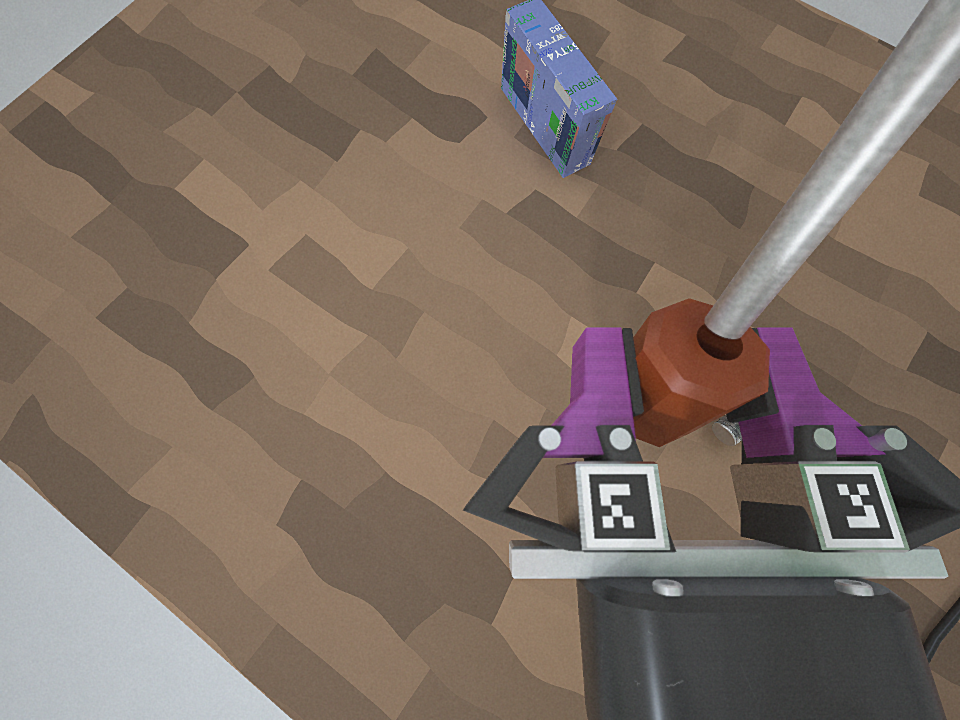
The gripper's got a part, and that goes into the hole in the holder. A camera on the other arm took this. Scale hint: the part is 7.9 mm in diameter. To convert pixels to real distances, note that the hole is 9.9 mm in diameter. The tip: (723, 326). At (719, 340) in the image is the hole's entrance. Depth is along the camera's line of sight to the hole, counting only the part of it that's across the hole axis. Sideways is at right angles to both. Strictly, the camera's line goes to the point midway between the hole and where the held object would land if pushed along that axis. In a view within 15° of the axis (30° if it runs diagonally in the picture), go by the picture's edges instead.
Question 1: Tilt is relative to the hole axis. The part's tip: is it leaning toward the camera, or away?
toward
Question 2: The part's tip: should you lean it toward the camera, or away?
away
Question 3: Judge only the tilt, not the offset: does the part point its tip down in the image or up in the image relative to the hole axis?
Down
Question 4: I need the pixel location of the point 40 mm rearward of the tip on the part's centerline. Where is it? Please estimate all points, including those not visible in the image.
(896, 101)
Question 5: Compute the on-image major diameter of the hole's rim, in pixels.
49 px
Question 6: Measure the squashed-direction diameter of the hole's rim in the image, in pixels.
34 px
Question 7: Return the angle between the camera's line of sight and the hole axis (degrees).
44°
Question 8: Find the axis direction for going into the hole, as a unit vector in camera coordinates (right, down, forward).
[0.00, 0.46, 0.89]
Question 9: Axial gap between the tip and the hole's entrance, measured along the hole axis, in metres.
0.0038 m
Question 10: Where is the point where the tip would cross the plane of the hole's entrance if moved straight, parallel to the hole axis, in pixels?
(713, 335)
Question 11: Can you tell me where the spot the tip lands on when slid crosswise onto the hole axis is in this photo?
(730, 331)
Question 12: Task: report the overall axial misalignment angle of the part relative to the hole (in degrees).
17°
